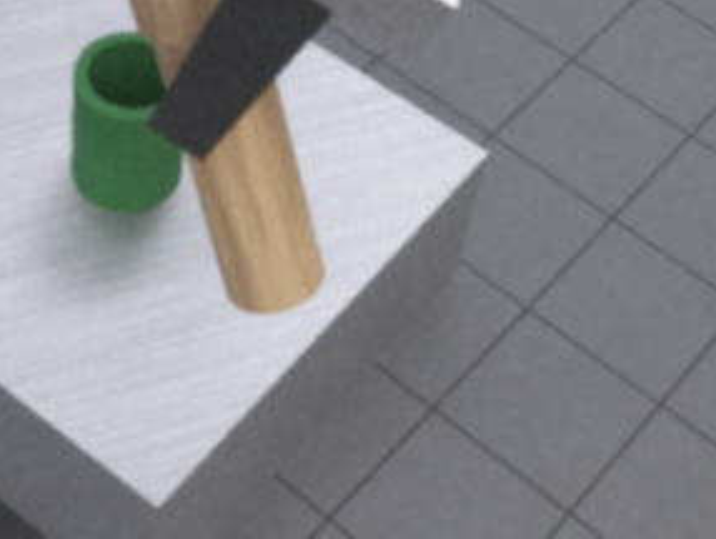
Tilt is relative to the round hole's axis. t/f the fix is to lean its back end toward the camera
true
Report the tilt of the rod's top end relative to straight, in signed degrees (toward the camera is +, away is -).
-12.7°
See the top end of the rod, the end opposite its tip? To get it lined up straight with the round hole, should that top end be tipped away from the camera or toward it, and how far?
Toward the camera, 12.7 degrees.
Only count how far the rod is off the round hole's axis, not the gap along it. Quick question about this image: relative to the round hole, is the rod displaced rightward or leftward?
It's displaced rightward.
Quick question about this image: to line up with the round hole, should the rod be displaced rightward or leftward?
It should be displaced leftward.
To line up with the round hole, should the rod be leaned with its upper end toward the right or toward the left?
Its upper end should be leaned toward the right.
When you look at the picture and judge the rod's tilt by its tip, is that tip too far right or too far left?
The tip is too far right.
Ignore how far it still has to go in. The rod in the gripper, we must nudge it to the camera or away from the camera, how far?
Away from the camera, 32.6 mm.
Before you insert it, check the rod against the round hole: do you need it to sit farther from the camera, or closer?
Farther
